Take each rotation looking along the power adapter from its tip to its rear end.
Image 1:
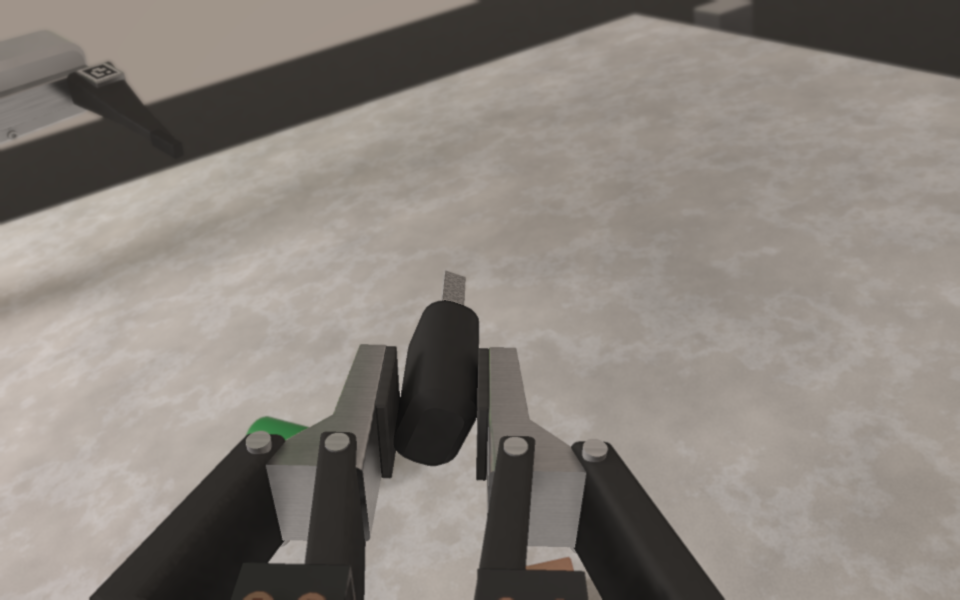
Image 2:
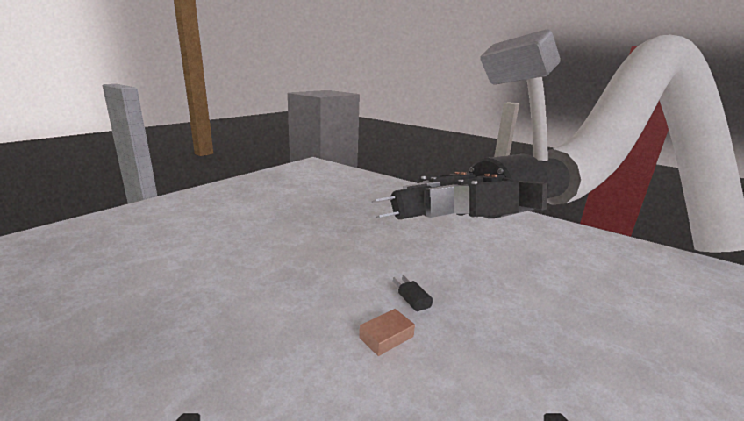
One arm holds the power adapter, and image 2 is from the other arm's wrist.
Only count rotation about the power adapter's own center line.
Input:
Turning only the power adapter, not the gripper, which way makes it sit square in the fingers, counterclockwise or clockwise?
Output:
Clockwise
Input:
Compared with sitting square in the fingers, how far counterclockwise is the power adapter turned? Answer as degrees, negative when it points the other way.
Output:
20.5
